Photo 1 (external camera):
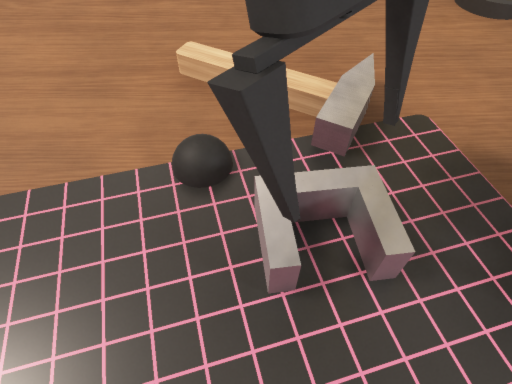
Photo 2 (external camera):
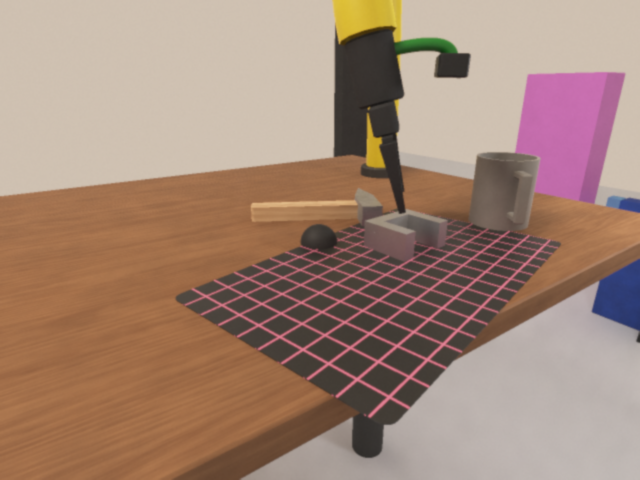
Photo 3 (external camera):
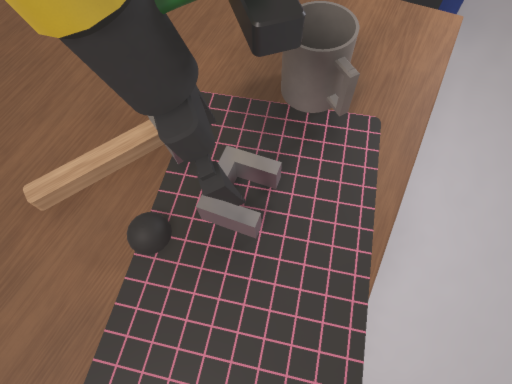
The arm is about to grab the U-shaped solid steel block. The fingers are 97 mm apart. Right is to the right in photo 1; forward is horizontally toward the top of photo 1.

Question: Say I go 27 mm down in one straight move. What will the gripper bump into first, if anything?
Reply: The U-shaped solid steel block
